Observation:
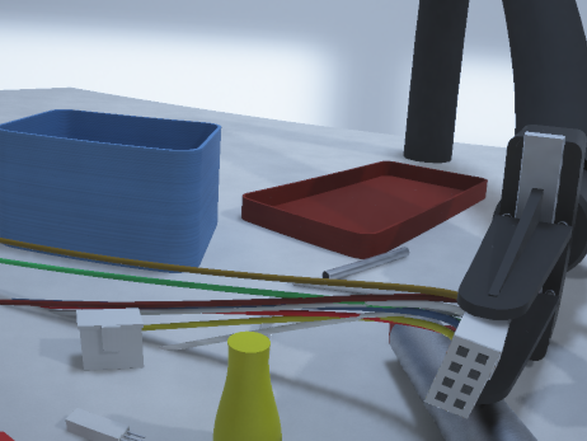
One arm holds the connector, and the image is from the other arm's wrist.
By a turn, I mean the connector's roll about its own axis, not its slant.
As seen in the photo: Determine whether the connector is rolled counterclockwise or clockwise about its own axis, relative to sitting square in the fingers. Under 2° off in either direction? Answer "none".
Clockwise
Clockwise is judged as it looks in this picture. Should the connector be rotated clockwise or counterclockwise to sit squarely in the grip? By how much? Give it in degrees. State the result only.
Counterclockwise, 12.1°
